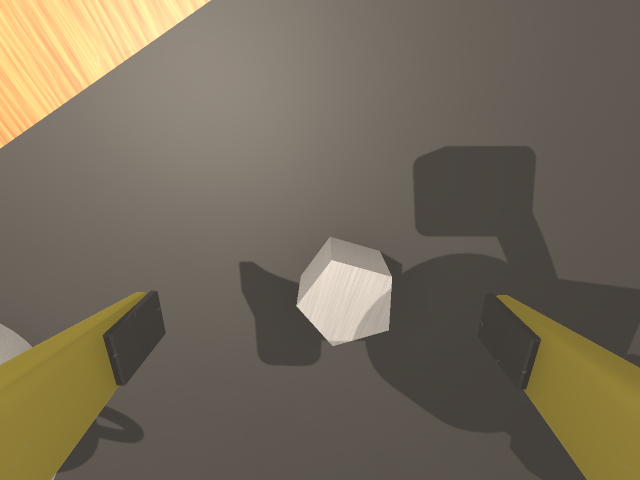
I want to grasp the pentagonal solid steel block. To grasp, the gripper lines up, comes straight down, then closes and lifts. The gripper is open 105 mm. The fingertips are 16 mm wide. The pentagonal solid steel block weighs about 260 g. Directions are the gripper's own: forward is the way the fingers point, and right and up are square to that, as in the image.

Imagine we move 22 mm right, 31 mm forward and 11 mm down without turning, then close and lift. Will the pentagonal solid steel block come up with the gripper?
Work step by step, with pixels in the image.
Open fingertips: (252, 295) and (492, 297)
Their height above the table: 24 mm
Way in: clear.
The fingers overlap it by 5 mm from their tips.
Width at the pads: 39 mm
Once gripped, the pads press on it head-on.
Weight: about 260 g
Center of mass: (345, 288), 2 mm horizontally from the middle of where it's gripped
The pads can hold that.
Answer: Yes.

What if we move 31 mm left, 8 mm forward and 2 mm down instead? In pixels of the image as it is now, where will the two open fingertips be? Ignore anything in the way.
(88, 304) and (381, 307)

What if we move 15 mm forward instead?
(182, 289) and (460, 291)
